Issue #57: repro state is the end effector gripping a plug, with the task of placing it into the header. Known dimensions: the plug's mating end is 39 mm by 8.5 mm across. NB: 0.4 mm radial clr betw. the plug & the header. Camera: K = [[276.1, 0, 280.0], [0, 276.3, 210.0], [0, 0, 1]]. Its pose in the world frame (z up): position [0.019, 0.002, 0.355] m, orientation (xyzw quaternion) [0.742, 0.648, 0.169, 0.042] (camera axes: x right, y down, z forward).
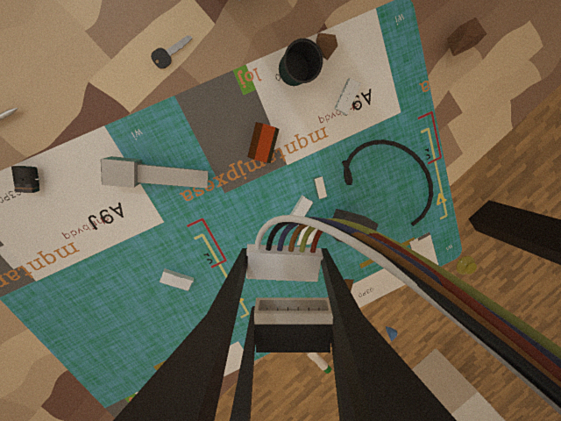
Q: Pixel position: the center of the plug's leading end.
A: (281, 276)

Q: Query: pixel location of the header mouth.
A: (293, 305)

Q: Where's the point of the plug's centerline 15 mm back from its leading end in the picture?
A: (284, 252)

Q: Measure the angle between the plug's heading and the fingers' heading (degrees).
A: 90°

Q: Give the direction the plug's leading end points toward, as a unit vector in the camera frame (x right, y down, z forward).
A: [-0.11, 0.93, 0.35]

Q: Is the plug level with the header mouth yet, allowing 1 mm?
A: No

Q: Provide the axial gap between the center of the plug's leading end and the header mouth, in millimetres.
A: 20 mm

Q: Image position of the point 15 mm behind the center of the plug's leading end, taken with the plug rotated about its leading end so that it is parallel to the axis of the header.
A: (281, 252)

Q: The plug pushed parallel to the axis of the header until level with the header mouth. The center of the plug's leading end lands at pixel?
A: (281, 304)

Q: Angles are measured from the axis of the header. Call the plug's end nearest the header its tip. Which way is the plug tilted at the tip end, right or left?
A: Left

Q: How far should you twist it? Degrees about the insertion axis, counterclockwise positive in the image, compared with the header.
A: -6

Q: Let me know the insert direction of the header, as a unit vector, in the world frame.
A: [0.99, -0.08, -0.07]

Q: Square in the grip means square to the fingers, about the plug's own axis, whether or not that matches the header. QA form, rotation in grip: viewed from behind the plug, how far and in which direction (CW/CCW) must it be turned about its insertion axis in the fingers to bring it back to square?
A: 6° CW

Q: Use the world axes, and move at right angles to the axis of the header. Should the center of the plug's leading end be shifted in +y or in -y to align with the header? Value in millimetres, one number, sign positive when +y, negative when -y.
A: +6

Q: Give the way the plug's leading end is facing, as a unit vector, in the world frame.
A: [0.98, -0.20, -0.09]

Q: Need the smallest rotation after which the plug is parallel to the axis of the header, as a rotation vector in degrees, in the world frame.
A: [0, -1, 7]

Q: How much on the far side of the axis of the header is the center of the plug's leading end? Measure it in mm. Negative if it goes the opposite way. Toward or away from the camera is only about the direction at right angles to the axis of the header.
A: 0
